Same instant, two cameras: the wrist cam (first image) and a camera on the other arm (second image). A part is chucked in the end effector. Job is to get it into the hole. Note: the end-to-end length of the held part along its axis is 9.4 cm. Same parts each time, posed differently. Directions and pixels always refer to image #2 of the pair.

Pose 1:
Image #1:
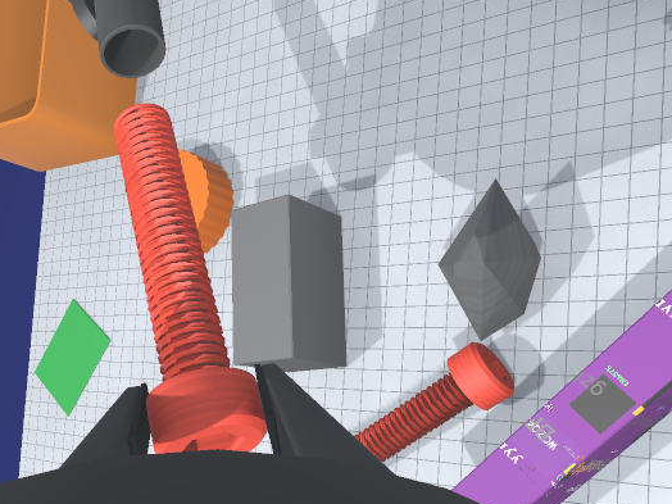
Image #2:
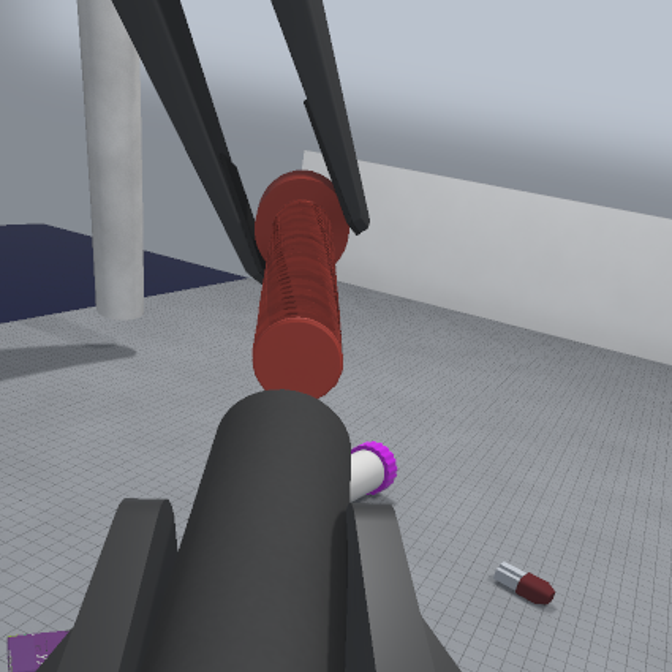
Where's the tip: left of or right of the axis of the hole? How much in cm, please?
0.00 cm

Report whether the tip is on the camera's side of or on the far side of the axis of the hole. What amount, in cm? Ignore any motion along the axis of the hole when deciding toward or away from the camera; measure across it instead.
Camera's side, 0.01 cm

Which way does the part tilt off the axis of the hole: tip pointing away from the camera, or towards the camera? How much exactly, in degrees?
Towards, 2°
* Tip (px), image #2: (297, 363)
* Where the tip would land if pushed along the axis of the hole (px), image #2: (282, 449)

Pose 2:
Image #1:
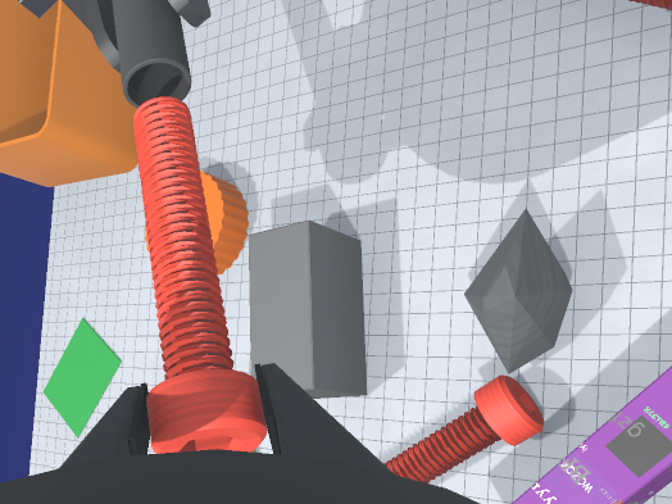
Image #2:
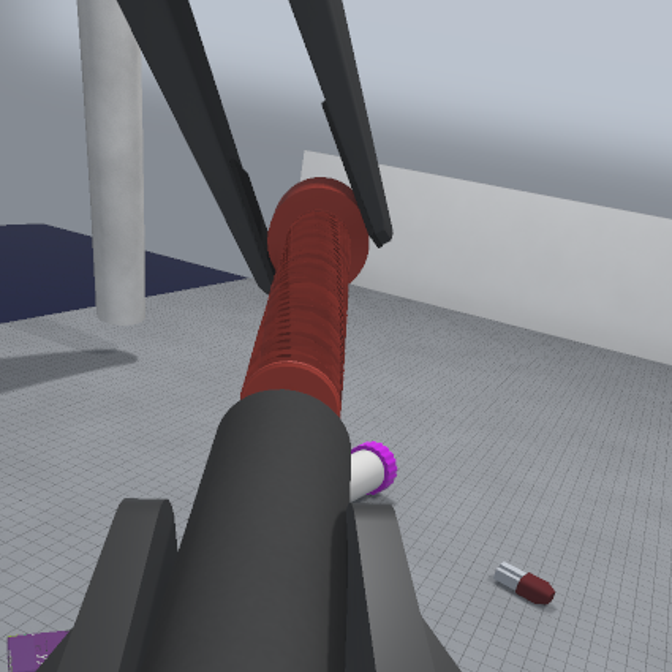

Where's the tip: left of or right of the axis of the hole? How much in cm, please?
0.00 cm

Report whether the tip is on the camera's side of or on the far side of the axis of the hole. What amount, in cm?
0.00 cm

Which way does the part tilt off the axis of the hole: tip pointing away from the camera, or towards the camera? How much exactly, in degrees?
0°
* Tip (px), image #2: (289, 410)
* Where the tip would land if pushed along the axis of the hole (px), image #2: (283, 449)

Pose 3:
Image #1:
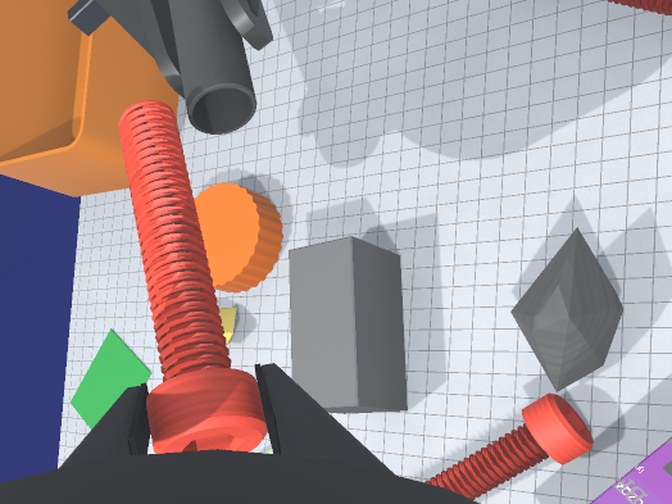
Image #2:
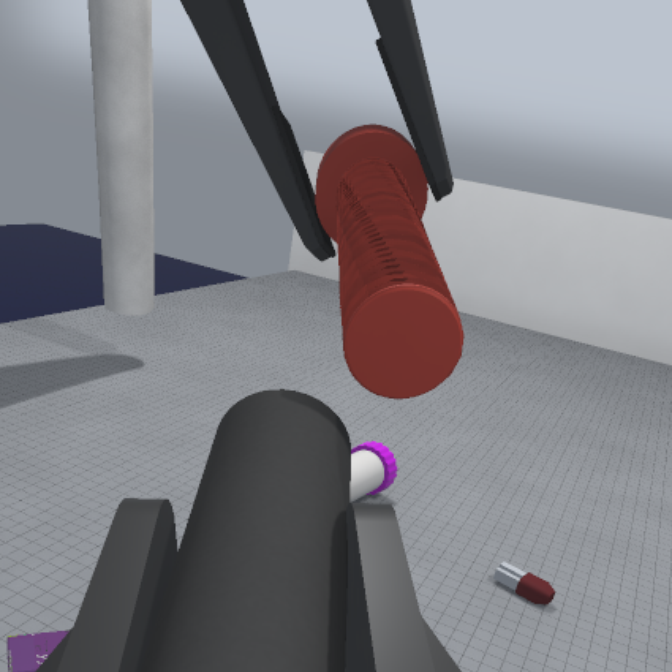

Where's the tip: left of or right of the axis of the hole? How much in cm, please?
Right, 1.53 cm

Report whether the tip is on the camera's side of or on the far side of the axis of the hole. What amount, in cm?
Camera's side, 1.46 cm

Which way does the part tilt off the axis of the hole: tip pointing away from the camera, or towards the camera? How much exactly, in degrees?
Towards, 1°
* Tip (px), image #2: (403, 346)
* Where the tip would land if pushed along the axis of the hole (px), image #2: (404, 356)
